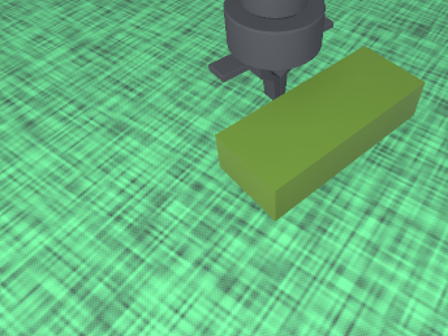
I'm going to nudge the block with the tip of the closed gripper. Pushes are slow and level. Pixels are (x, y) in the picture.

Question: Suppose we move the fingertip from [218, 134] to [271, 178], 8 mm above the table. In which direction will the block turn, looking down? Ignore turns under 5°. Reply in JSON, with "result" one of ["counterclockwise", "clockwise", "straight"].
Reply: {"result": "counterclockwise"}
